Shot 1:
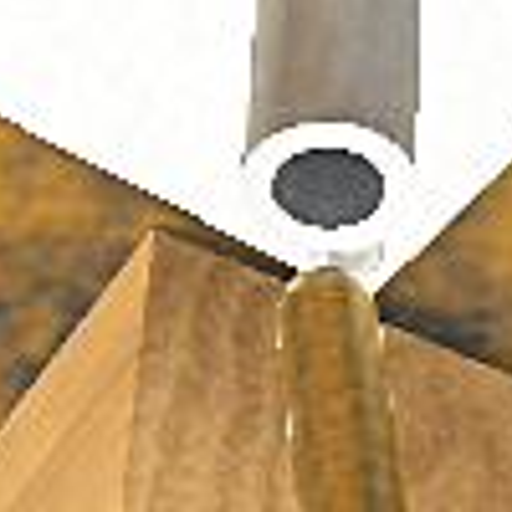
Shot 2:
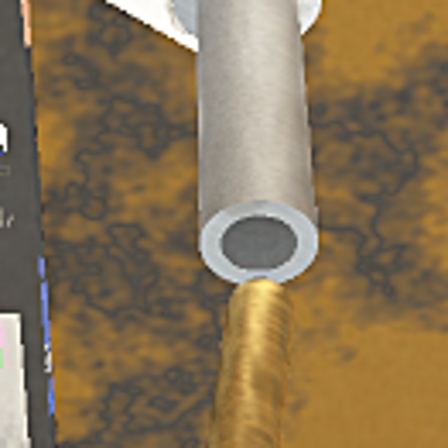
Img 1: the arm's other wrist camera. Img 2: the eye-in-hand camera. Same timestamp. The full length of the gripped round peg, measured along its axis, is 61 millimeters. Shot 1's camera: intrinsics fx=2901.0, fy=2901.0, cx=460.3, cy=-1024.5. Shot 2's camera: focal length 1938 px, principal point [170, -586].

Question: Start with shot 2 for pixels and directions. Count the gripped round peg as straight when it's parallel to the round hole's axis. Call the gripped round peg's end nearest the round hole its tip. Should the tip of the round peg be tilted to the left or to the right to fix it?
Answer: The tip should be tilted to the left.

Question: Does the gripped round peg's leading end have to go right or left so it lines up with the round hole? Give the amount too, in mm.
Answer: left, 0.2 mm

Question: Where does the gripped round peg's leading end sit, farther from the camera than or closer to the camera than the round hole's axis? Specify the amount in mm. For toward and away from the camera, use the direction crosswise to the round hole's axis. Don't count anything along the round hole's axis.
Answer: closer, 0.9 mm

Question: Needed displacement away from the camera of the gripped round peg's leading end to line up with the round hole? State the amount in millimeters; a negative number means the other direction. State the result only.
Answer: 0.9
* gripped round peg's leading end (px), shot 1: [321, 281]
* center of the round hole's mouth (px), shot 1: [328, 188]
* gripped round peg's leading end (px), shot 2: [264, 286]
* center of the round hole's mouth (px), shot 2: [258, 243]
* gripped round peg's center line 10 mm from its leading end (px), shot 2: [246, 418]
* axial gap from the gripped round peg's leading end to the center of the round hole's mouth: 4.4 mm
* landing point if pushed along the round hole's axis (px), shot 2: [261, 234]
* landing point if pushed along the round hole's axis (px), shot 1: [325, 202]

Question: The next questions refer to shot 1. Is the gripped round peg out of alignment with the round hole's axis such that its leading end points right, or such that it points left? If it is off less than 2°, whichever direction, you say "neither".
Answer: left

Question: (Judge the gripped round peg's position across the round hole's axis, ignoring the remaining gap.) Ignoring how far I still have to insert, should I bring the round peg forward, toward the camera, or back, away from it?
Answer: I should bring it forward.
